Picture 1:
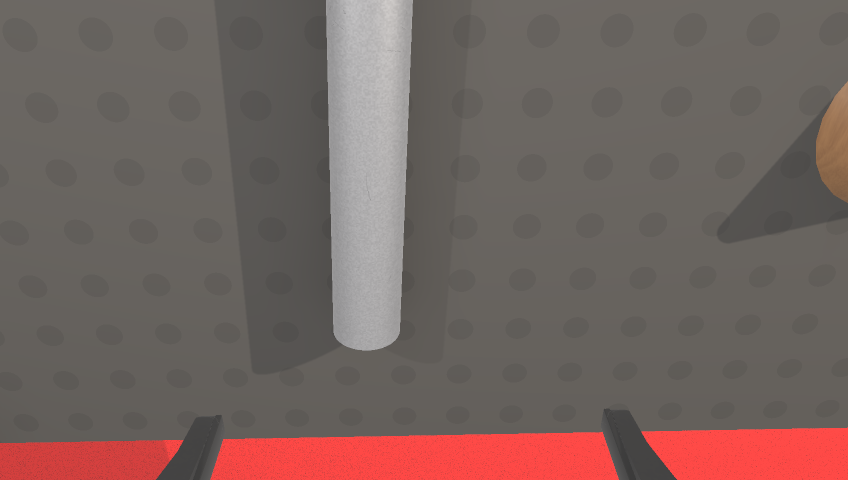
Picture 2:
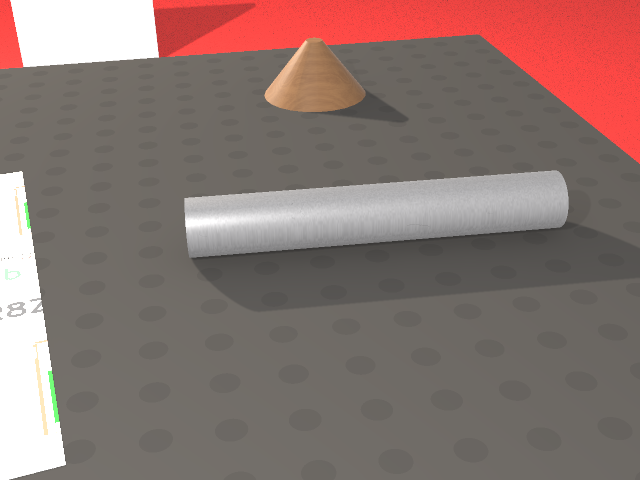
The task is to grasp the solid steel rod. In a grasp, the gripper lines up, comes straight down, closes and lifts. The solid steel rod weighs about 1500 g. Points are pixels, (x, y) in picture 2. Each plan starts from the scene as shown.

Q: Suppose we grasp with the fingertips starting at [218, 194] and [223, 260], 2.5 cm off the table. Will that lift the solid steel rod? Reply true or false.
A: false

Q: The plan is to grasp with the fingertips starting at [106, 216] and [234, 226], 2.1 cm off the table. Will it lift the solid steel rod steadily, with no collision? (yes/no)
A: no
